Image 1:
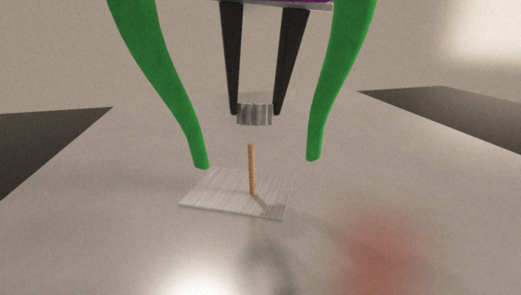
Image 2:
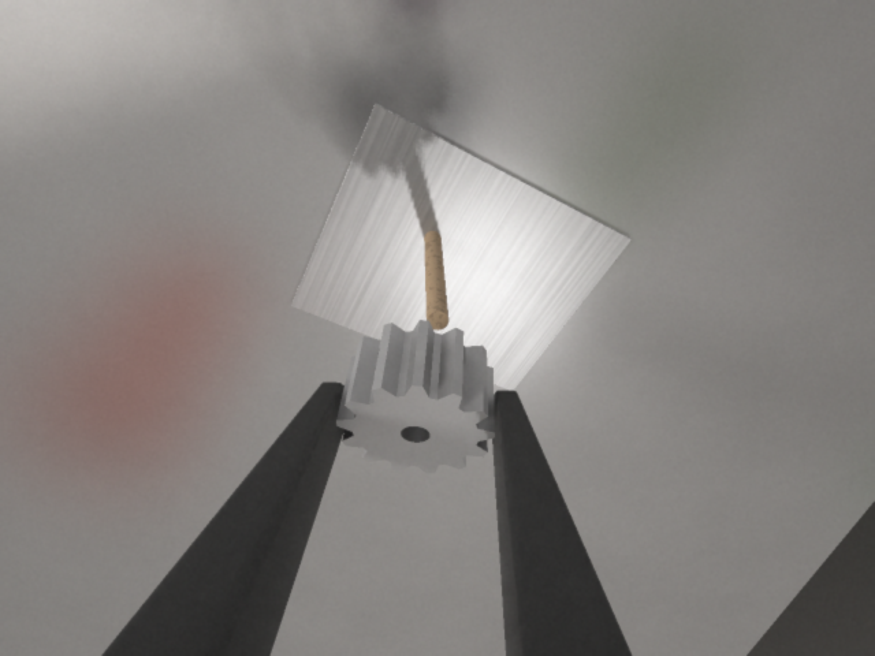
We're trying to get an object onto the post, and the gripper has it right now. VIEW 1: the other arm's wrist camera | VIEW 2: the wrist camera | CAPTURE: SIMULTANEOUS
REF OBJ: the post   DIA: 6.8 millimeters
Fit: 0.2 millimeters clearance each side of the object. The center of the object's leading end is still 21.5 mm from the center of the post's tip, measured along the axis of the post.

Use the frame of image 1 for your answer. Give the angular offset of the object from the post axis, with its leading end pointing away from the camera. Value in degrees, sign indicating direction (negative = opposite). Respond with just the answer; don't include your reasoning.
-12

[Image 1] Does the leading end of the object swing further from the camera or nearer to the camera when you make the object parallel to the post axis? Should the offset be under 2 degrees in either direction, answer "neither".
further

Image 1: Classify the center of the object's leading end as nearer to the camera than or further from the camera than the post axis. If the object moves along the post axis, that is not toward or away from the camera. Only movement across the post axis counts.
further

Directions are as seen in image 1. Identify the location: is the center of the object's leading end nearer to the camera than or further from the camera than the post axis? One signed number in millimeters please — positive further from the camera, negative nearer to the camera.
2.1

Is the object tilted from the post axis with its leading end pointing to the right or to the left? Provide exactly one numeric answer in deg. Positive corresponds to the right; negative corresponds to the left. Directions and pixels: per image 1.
-3

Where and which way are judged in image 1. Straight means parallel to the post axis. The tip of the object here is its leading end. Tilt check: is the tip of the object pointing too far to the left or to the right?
left
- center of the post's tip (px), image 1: (250, 144)
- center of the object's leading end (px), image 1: (254, 123)
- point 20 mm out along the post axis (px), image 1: (250, 126)
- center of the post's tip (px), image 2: (437, 321)
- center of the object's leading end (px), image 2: (421, 370)
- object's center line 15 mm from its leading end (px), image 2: (417, 417)
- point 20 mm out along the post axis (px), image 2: (440, 362)
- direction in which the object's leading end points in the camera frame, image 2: [0.06, -0.71, 0.70]
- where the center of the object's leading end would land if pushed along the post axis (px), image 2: (421, 324)
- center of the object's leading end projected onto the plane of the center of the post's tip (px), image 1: (255, 143)

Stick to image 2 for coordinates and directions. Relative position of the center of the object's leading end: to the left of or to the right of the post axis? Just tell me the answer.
left

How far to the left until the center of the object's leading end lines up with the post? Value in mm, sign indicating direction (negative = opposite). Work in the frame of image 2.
-4.9

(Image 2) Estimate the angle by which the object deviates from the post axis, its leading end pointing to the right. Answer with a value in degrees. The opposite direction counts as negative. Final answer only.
5

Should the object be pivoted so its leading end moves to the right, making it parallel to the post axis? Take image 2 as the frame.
no
